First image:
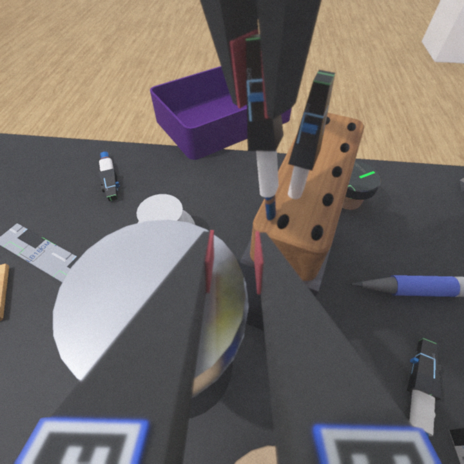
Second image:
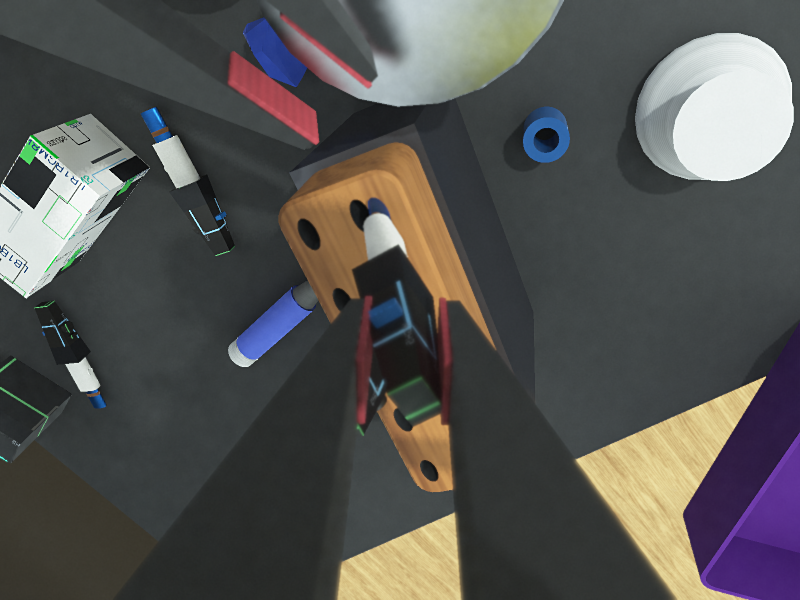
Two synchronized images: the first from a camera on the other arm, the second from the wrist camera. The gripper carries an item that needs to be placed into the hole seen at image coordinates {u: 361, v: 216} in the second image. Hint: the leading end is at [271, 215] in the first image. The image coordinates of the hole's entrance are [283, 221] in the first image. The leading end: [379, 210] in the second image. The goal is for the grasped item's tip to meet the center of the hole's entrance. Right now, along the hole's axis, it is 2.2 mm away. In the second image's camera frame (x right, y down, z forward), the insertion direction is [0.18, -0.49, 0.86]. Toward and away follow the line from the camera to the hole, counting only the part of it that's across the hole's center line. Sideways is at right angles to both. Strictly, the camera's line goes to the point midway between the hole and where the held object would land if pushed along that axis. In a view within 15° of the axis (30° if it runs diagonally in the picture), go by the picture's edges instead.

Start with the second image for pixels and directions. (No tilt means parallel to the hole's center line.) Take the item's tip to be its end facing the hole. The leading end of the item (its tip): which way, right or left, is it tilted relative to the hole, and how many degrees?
Left, 17°
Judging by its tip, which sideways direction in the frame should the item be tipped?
Right
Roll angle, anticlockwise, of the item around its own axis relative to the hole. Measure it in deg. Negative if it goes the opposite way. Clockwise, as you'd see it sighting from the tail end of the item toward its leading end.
6
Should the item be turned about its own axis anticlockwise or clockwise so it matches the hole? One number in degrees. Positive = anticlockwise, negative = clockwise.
-6
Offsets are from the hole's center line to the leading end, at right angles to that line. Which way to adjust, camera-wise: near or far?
Far.
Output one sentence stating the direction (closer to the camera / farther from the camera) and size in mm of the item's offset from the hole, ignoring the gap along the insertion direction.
The item is 5 mm closer to the camera.
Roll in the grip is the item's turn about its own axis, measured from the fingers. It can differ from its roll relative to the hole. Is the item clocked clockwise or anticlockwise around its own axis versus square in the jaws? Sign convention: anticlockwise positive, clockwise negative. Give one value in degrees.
30
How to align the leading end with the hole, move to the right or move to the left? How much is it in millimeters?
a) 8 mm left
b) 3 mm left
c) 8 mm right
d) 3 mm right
b
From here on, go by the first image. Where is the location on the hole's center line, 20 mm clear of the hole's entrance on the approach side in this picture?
[289, 192]
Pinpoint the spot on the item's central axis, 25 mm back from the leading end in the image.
[268, 168]
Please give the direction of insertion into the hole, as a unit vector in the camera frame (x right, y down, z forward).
[-0.01, 0.60, 0.80]
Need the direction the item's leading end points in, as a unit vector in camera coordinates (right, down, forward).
[0.14, 0.78, 0.60]
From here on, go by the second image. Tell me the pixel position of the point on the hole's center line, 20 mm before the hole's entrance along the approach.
[342, 246]
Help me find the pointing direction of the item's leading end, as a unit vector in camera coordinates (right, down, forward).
[-0.11, -0.56, 0.82]
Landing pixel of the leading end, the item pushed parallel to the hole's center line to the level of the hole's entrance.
[380, 207]
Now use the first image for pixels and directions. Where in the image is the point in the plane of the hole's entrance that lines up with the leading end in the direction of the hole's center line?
[270, 218]
